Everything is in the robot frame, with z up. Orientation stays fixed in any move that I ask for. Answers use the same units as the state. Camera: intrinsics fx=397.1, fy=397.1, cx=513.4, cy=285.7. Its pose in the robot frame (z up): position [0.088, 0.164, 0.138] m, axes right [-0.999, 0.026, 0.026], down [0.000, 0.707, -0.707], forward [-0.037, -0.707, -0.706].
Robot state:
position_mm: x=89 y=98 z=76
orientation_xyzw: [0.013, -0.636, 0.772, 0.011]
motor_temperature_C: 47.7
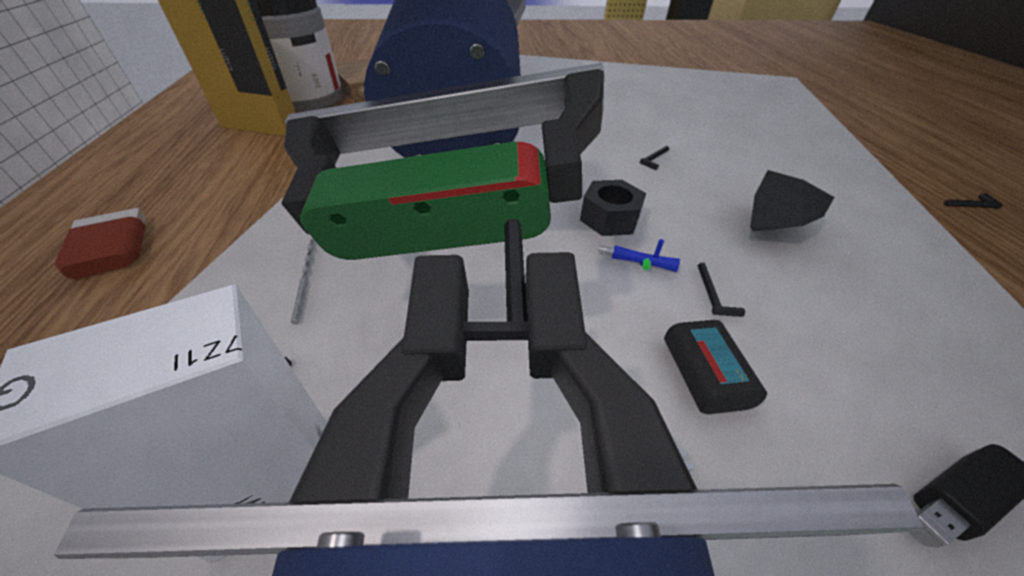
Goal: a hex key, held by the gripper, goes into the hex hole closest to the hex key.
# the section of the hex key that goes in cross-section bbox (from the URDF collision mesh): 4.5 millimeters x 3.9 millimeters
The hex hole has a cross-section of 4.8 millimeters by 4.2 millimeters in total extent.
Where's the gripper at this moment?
x=89 y=98 z=76
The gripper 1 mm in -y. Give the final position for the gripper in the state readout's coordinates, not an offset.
x=89 y=97 z=76
